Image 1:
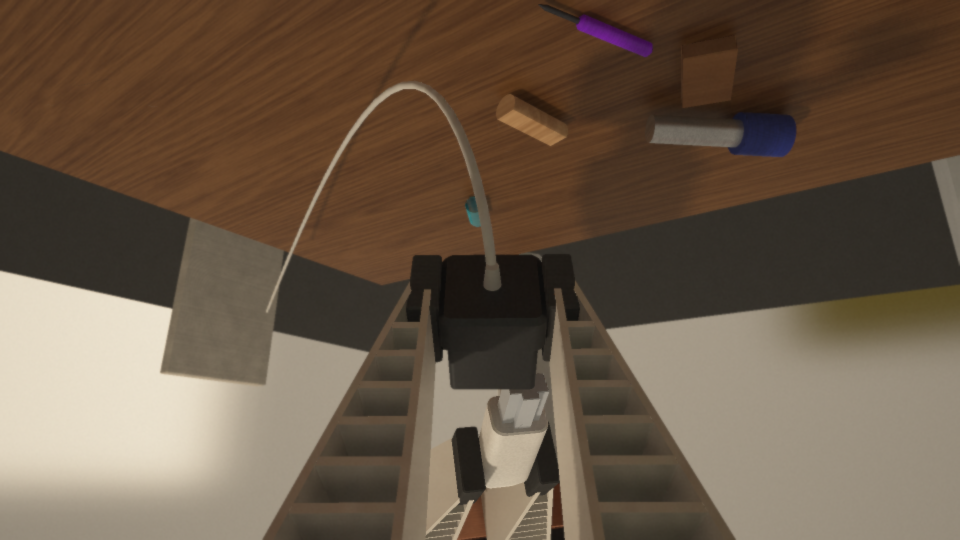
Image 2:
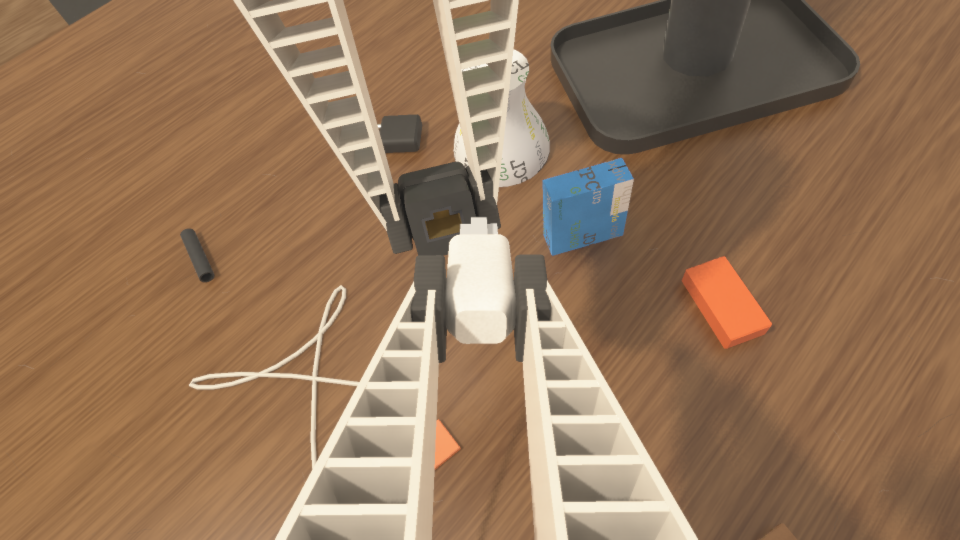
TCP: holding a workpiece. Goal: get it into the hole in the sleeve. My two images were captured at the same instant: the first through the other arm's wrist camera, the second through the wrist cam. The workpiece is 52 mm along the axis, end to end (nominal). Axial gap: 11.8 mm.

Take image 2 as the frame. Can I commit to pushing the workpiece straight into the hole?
No. Swing the workpiece's rear end 8° right, pivoting on its tip. Twist it 11° counterclockwise, as seen from its rear end. Shift the workpiece 10 mm left. Then slide it straight in.
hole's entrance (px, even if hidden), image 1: (492, 356)
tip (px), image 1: (527, 383)
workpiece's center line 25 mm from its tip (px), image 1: (512, 430)
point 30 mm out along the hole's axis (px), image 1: (491, 417)
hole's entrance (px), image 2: (444, 226)
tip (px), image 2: (478, 232)
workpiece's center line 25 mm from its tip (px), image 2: (479, 271)
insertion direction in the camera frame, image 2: [-0.16, -0.47, 0.87]
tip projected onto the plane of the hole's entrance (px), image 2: (473, 218)
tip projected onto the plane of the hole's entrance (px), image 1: (529, 357)
